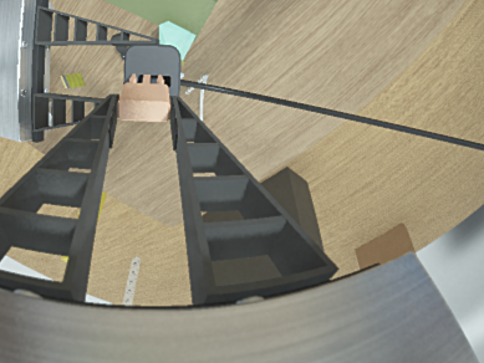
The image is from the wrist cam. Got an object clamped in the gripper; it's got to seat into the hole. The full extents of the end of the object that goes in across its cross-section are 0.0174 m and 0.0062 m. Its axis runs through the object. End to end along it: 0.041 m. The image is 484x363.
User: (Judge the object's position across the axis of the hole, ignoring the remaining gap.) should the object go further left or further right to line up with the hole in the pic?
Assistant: further right
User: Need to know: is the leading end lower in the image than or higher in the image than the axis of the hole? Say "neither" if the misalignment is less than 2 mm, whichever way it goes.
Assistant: neither
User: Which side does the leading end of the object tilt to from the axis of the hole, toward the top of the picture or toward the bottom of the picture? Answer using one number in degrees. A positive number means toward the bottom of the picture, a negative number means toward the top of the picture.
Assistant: -17
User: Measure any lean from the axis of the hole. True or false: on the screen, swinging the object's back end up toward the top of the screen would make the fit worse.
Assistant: False
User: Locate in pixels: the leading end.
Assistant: (146, 79)
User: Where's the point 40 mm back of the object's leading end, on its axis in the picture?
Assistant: (143, 110)
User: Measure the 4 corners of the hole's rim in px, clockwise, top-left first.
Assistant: (138, 74), (171, 75), (170, 88), (138, 86)
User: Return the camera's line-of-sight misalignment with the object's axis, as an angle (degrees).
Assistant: 18 deg
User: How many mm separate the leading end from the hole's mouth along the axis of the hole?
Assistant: Hard to tell from nearly end-on: roughly 0 to 16 mm. A look from the side would help.
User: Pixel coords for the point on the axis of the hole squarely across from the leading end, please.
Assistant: (154, 81)
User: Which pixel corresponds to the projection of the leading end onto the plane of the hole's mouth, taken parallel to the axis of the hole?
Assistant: (147, 79)
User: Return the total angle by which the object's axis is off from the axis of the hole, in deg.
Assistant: 17 deg
